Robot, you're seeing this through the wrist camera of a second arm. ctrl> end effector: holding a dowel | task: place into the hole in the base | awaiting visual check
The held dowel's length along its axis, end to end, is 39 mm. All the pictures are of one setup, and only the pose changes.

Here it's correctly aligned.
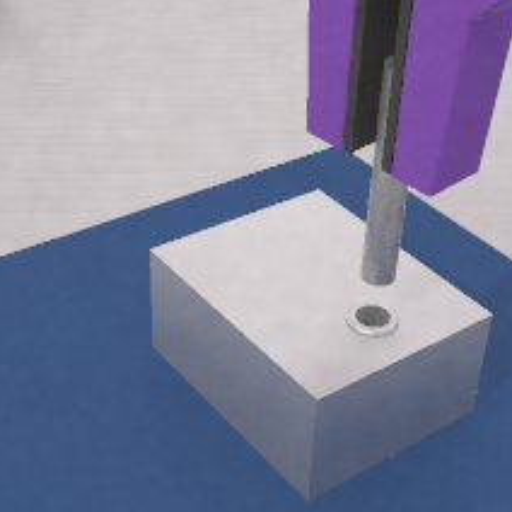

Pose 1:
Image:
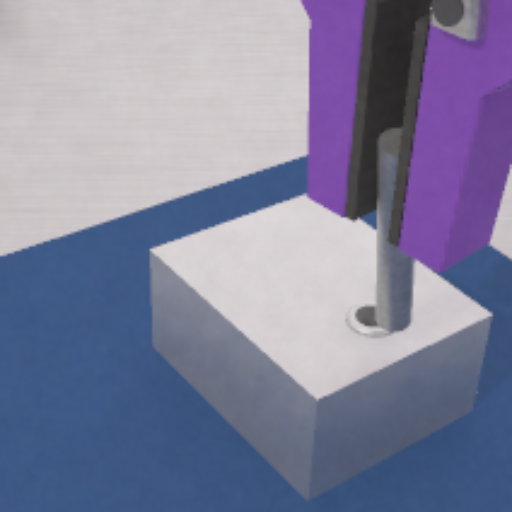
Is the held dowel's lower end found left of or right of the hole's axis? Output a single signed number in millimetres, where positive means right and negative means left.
3.6
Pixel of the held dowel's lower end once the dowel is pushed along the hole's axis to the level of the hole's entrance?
(390, 343)

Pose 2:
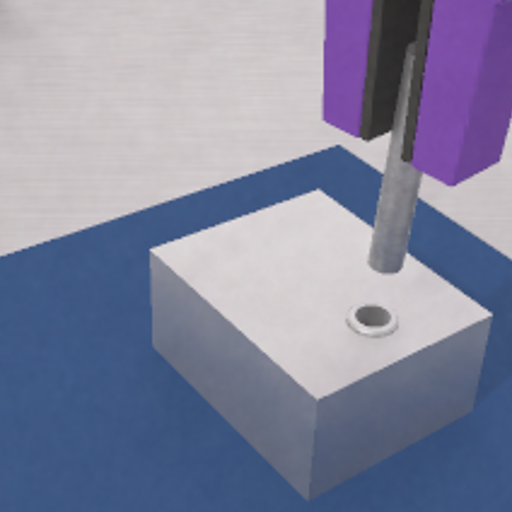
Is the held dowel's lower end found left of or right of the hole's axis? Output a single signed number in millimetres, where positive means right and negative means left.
1.0
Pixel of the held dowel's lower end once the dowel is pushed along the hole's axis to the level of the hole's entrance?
(378, 319)
